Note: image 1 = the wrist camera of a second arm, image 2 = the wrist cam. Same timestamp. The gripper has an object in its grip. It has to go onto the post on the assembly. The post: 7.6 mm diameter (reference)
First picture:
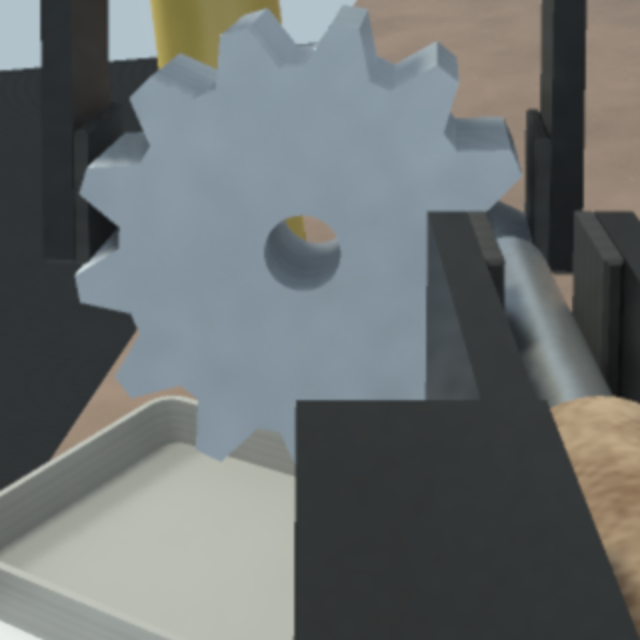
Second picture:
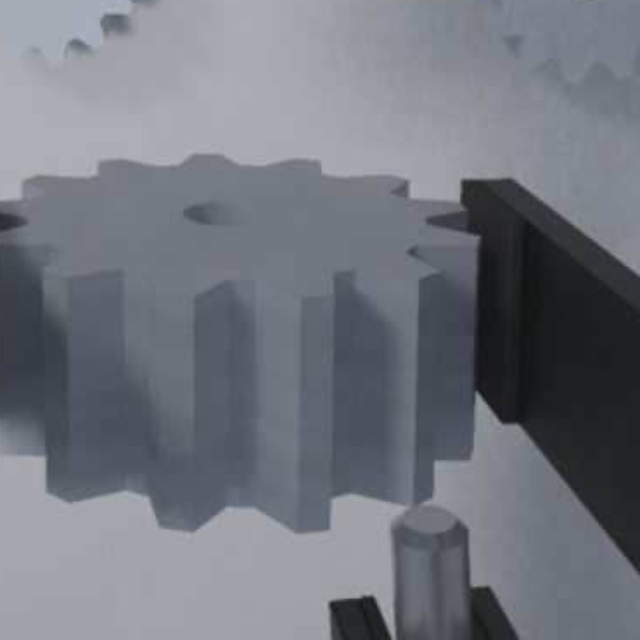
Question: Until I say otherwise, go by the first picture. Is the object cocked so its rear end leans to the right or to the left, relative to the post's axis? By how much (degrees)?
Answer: right, 4°
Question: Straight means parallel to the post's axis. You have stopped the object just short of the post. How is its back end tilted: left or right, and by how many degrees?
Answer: Right, 4°
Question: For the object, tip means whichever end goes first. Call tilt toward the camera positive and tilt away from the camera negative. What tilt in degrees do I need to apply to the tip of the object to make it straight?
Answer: -4°
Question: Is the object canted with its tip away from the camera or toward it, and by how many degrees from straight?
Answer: Tip toward the camera, 4°
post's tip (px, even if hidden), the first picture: x=506, y=272
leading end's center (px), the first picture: x=302, y=253
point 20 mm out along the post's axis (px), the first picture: x=483, y=214
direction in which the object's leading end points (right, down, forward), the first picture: [-0.08, 0.08, -0.99]
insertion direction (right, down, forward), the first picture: [0.00, 0.13, -0.99]
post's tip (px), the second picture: x=428, y=518
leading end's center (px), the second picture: x=222, y=413
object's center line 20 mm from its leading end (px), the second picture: x=223, y=218
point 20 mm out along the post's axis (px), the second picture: x=419, y=331
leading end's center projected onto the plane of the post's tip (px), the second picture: x=231, y=526
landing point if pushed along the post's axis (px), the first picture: x=302, y=292
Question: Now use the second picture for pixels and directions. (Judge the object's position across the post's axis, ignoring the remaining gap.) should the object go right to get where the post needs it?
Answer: yes
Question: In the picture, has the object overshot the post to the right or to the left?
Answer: It has overshot to the left.
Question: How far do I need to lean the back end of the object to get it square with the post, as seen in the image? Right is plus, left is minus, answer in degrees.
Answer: -4°
